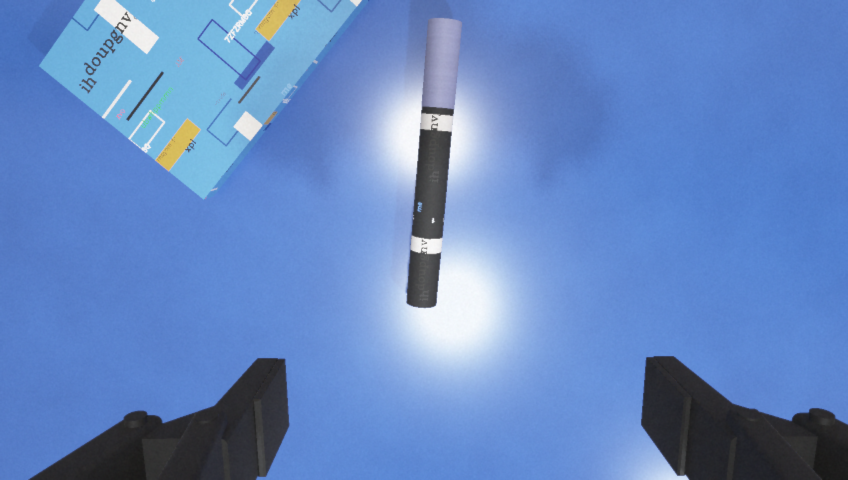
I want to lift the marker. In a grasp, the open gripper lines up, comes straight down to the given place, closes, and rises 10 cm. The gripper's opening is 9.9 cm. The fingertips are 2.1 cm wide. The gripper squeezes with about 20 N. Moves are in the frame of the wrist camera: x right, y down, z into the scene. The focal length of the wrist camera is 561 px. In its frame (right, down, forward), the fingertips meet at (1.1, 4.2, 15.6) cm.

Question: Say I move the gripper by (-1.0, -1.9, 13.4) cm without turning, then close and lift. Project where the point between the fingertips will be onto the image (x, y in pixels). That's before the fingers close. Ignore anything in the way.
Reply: (425, 285)

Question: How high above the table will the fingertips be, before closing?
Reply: 0.9 cm

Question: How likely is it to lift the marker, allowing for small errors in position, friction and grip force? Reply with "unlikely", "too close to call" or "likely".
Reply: too close to call

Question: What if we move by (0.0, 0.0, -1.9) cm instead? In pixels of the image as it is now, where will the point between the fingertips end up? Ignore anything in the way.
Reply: (470, 413)

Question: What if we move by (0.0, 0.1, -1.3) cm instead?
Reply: (468, 410)

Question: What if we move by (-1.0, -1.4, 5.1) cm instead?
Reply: (428, 315)
